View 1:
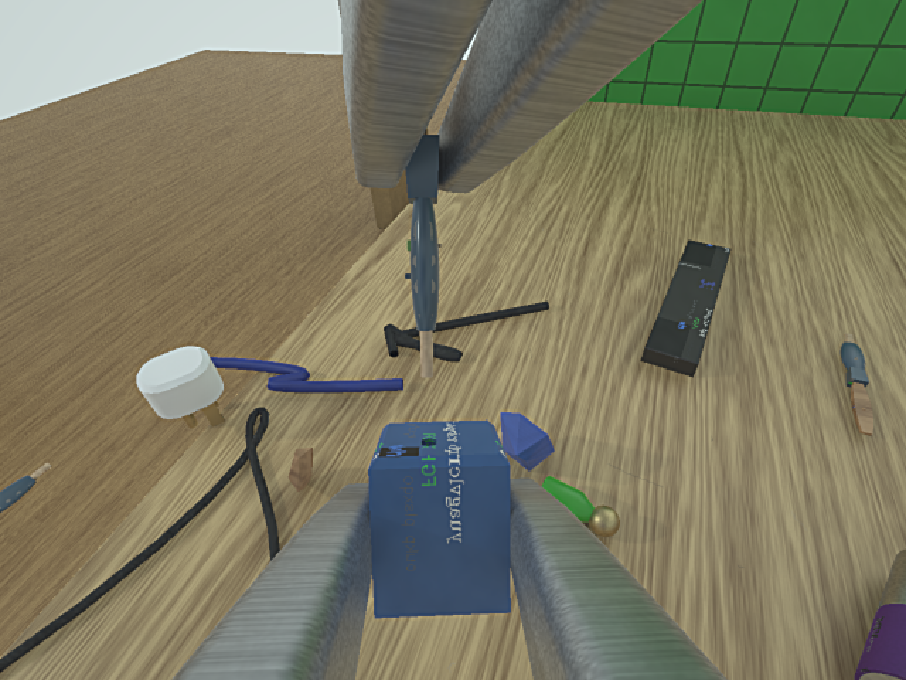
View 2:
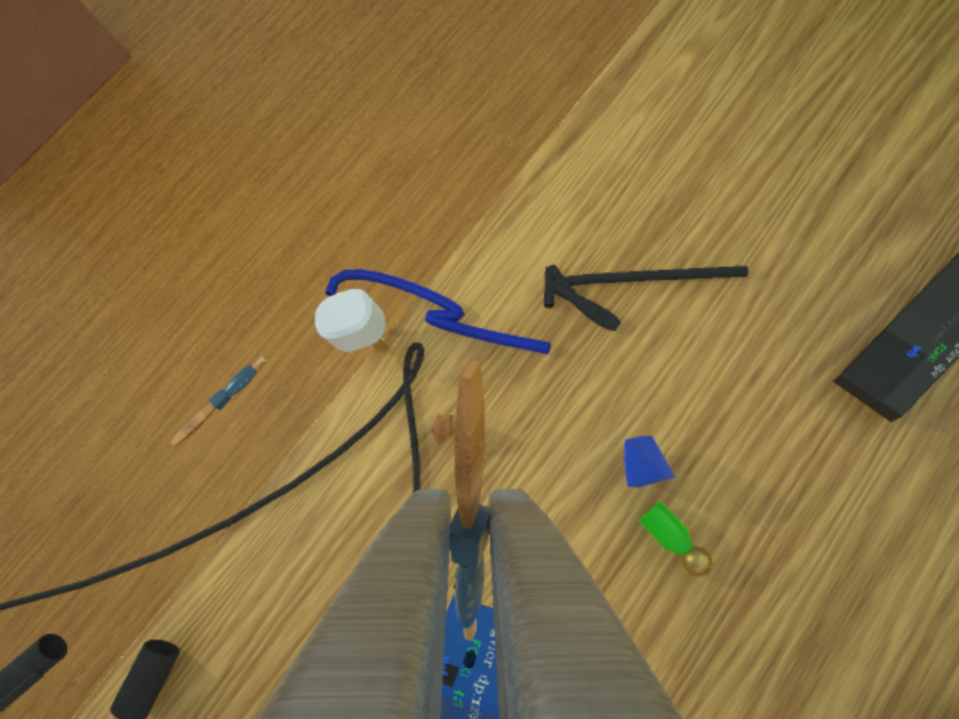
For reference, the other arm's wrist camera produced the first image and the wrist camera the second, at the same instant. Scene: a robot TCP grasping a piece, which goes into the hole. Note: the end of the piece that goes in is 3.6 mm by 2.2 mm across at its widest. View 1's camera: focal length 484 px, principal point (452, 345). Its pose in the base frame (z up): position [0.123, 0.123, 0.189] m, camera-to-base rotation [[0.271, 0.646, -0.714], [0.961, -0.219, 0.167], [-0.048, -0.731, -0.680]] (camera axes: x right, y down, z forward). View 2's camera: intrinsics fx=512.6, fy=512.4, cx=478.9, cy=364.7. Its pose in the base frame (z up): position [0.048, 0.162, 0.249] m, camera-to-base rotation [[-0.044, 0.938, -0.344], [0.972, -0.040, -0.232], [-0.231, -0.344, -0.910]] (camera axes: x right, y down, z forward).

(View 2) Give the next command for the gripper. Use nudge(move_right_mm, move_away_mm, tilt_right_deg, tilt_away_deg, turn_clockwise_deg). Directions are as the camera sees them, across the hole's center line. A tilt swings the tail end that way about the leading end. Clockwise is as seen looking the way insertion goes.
nudge(-0.1, -0.2, 0, 0, 0)

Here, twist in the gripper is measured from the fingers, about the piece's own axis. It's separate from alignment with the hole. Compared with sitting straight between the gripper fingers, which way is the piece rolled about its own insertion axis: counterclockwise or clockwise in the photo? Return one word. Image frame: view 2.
clockwise

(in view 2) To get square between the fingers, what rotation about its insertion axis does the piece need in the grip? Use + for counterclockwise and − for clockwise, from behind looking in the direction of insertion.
20°
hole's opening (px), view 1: (428, 442)
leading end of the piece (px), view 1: (427, 375)
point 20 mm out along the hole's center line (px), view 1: (426, 329)
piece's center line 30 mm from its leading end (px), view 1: (423, 198)
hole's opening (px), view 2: (469, 659)
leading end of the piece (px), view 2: (470, 632)
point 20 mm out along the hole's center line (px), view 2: (469, 614)
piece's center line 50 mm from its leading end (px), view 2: (470, 476)
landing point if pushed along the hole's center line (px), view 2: (470, 658)
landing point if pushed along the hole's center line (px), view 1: (429, 441)
